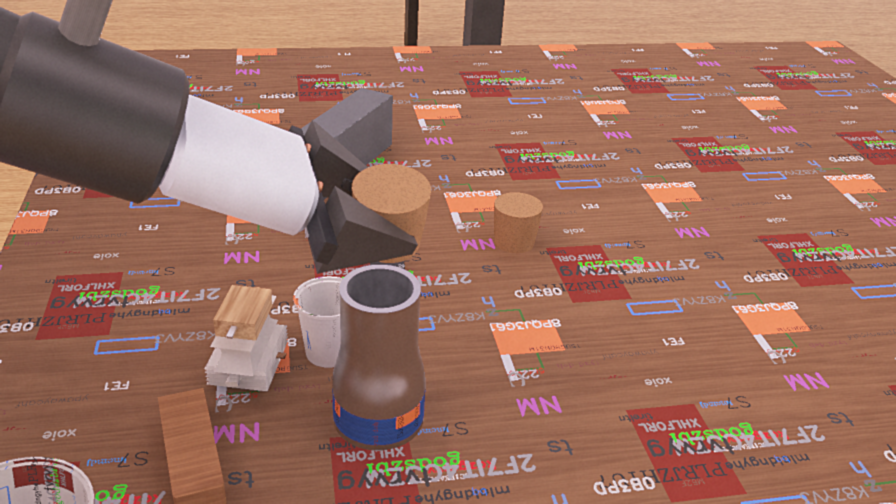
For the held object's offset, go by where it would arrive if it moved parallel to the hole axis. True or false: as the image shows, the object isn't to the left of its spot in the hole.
True
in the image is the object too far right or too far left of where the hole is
too far right
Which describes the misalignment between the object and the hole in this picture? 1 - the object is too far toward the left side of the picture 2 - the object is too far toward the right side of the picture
2
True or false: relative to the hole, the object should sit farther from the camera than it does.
True
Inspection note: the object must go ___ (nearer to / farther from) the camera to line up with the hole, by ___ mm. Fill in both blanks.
Farther from, 7.4 mm
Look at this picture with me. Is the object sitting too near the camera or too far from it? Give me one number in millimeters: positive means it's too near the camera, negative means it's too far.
+7.4 mm
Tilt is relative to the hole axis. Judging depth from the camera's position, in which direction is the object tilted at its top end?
Toward the camera's position
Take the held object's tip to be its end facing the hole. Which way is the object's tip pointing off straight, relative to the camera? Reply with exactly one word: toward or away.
away
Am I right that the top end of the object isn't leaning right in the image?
No
